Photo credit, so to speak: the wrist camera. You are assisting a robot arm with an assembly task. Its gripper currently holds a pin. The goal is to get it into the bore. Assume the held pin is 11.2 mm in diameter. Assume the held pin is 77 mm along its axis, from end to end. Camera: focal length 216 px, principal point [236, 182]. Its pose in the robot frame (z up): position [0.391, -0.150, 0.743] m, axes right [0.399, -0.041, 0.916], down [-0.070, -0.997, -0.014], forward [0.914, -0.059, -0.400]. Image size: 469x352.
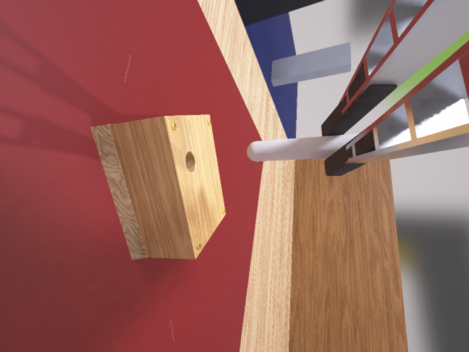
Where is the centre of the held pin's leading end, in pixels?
[247, 152]

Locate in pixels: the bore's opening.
[191, 162]

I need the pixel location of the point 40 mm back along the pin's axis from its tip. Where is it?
[323, 147]

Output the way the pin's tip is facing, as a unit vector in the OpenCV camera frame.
[-0.96, 0.02, 0.26]

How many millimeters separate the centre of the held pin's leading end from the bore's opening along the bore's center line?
36.1 mm

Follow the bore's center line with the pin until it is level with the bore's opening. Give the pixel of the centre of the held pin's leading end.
[189, 157]

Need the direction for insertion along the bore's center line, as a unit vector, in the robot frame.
[-0.14, -0.03, -0.99]

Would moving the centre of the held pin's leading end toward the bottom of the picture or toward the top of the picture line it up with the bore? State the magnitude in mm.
Down, 2.7 mm

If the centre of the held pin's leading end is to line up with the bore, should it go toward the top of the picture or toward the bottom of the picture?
Down

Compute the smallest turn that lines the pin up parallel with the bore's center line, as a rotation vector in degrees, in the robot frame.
[-2, 0, 0]

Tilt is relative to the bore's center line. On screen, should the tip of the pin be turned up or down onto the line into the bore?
down

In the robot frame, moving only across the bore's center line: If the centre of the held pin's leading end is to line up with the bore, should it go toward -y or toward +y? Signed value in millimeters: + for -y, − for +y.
2.6

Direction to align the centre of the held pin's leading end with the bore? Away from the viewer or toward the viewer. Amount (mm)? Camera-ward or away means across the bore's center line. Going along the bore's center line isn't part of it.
Away, 1.6 mm
